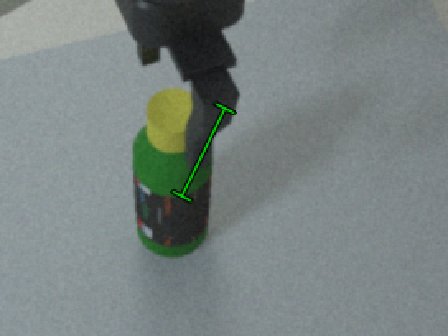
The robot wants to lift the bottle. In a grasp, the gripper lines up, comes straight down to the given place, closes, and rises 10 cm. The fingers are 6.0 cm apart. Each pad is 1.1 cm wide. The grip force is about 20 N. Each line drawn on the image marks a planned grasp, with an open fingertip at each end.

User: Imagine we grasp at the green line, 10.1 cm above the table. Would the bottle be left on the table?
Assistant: Yes
